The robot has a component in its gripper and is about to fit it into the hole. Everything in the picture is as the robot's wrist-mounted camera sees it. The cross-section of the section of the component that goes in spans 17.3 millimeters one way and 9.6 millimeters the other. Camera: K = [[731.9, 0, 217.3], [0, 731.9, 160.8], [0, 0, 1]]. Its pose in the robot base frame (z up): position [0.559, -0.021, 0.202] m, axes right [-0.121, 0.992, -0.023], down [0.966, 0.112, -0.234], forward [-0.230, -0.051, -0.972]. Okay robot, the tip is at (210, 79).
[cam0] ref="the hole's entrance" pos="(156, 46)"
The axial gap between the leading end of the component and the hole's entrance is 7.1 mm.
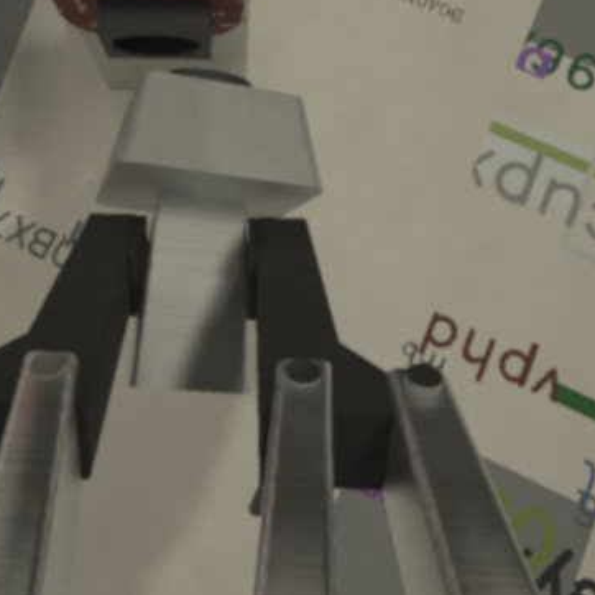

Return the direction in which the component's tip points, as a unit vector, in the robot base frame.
[-1.00, -0.06, -0.06]
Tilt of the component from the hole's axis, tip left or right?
right
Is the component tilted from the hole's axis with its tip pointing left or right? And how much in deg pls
right, 2°
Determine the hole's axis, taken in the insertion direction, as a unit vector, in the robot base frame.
[-1.00, -0.09, 0.00]
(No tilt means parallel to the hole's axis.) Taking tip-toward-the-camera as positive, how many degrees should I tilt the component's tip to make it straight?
3 degrees
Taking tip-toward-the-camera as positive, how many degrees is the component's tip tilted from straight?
-3 degrees
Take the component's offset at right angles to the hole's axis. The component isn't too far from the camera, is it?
No, it isn't.
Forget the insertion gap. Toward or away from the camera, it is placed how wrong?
Too much toward the camera
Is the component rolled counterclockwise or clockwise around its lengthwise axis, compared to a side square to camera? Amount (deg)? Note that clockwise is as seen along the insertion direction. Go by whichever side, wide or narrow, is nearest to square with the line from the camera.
clockwise, 13°
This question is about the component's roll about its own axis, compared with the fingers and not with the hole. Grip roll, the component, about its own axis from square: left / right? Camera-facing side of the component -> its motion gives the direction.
right
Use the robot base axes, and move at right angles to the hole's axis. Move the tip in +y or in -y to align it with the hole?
-y
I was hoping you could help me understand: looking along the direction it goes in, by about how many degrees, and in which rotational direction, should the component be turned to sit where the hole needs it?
16° counterclockwise
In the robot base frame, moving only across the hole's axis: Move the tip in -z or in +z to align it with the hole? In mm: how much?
-z, 0.9 mm
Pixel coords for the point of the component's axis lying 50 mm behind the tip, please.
(190, 345)
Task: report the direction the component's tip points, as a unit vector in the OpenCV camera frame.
[0.07, -0.95, 0.29]
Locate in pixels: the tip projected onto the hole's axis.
(154, 80)
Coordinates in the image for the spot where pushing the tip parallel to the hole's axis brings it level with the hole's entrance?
(211, 45)
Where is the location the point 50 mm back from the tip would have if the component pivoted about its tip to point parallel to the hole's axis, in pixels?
(201, 345)
